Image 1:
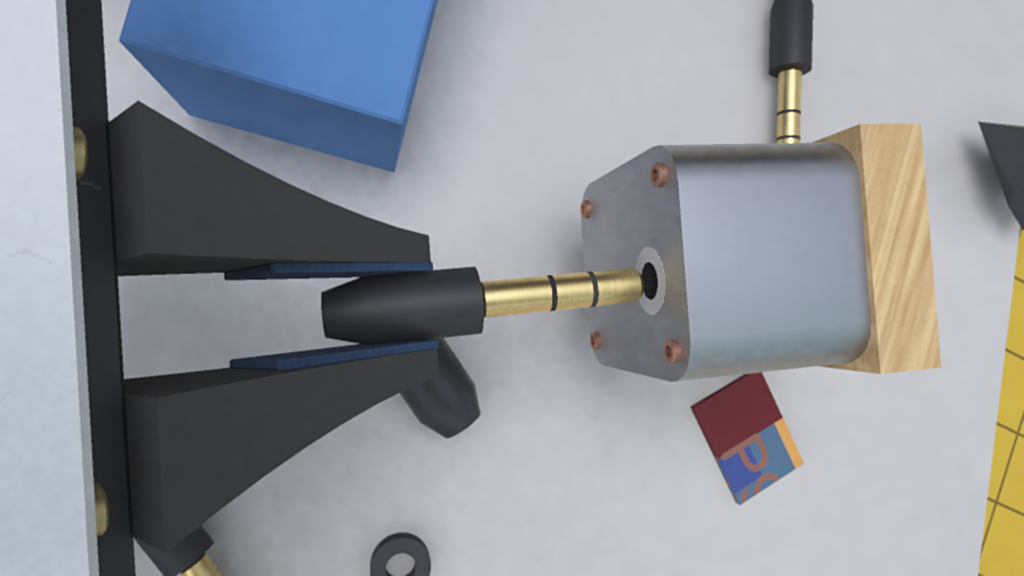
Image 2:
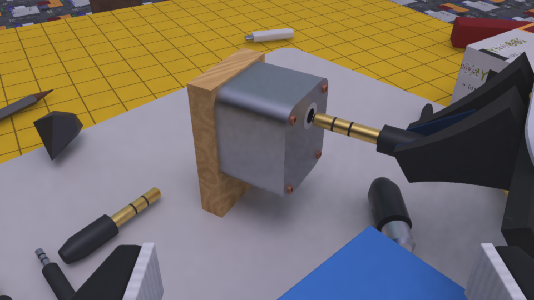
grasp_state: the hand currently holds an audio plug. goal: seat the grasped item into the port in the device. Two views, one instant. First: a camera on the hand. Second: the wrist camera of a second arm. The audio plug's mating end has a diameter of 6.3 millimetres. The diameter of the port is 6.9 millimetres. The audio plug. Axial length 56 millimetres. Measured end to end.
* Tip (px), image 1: [638, 284]
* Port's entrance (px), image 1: [649, 280]
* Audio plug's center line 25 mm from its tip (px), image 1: [505, 297]
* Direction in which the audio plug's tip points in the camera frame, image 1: [0.97, -0.09, 0.21]
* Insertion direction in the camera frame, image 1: [0.97, -0.07, 0.22]
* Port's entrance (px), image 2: [310, 115]
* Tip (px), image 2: [314, 118]
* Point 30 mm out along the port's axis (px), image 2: [376, 135]
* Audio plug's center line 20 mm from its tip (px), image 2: [357, 131]
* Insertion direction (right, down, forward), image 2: [-0.86, -0.30, 0.41]
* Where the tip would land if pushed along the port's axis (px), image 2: [310, 117]
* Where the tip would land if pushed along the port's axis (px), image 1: [647, 284]
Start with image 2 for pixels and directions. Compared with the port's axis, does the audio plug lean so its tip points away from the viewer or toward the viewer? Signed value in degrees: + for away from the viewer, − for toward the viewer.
-1
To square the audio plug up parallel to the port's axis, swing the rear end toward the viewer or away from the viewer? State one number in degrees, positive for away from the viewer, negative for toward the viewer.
-1
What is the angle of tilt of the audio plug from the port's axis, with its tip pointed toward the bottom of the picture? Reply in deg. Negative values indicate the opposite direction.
0
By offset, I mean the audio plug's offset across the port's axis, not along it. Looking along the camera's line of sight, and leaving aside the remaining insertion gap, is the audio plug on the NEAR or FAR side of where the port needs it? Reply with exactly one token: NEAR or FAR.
FAR
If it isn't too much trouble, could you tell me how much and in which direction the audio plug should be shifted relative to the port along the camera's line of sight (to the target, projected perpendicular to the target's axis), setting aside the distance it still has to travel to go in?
1.0 mm toward the camera
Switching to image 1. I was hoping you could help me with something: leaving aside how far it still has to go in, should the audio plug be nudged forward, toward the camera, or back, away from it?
forward
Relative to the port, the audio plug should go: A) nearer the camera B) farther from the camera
A
